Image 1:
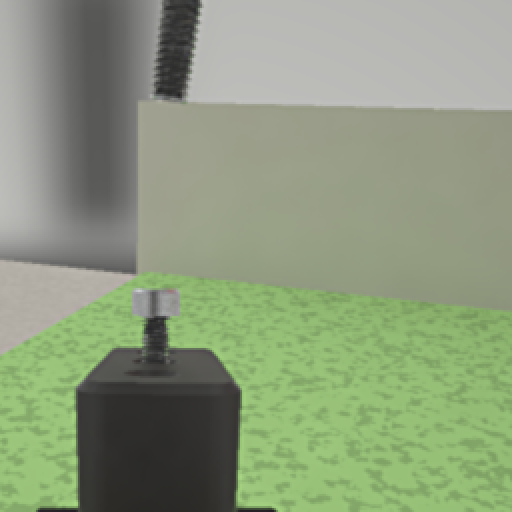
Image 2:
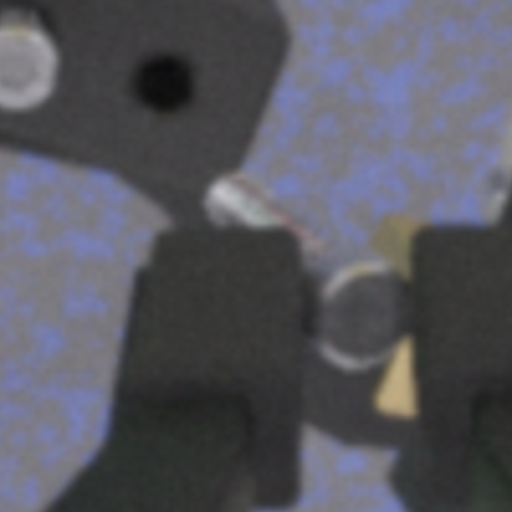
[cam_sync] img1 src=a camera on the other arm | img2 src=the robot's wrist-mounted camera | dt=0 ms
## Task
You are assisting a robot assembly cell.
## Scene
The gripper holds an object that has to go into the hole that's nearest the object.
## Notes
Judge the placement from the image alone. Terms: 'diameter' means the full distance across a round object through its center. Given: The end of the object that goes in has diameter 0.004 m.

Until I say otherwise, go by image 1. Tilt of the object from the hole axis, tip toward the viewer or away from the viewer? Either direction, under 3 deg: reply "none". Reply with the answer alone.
away
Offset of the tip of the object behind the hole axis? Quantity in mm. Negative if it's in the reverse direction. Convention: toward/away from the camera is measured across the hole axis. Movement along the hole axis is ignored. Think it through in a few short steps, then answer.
Image 1: tip at (168, 101), hole at (153, 373)
Image 2: tip at (234, 200), hole at (166, 87)
Let g be the gap along the axis, d the offset away from image 1's camera, and s the offset to the right in image 1
s ≈ 1.3 mm
In image 1 it looks 26.2 mm out along the axis: 0.99 g + 0.12 d = 26.2
In image 2 it looks 2.9 mm across the axis (right is positive): -0.85 d + 0.52 s = 2.9
Solving: g = 26.8 mm, d = -2.6 mm
Answer: -2.6
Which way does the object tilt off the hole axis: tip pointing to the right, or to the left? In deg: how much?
8 deg left
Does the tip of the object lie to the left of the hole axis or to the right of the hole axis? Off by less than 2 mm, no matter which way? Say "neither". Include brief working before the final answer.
Tip at (168, 101), hole at (153, 373)
Gap along the axis ≈ 26.7 mm
Pushed straight in, it lands at (164, 376)
Its miss has a component of 11.4 px to the right
Scale that way ≈ 9.02 px/mm
Offset = 11.4 / 9.02 = 1.3 mm
Answer: neither
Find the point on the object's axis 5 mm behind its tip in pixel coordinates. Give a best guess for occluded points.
(177, 40)
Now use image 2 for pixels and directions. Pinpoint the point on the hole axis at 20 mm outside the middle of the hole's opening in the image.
(184, 171)
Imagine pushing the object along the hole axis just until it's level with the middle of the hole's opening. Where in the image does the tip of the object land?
(201, 84)
